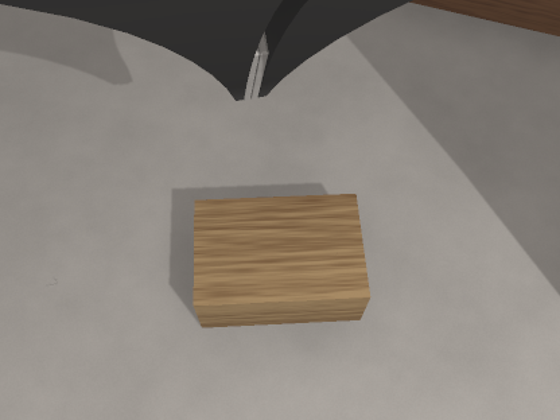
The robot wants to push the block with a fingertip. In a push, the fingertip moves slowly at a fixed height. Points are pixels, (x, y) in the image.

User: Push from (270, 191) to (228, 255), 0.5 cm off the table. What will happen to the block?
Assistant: It slides, and turns counterclockwise by about 30° (seen from above).
